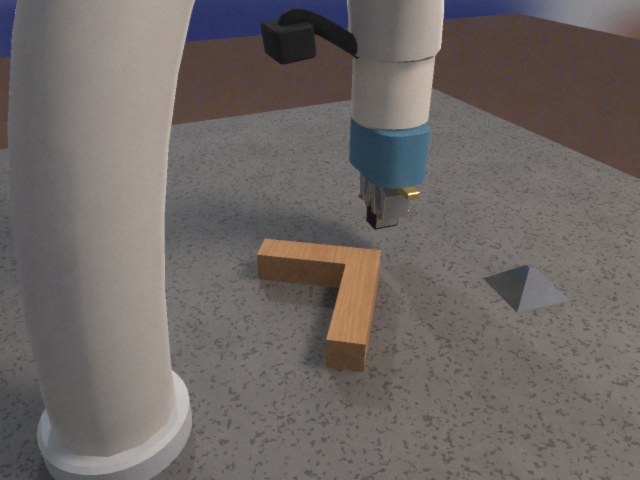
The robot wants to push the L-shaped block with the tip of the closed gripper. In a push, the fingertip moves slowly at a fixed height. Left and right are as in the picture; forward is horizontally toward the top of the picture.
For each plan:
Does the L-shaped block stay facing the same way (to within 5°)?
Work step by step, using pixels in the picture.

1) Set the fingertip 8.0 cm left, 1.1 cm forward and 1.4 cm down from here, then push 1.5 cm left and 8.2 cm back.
Center of mass: (334, 286)
Path: (297, 230) to (277, 277)
Looking along the push, its line passes 5.0 cm right of the center of mass.
Pushing on the right turns it counterclockwise.
Answer: No.
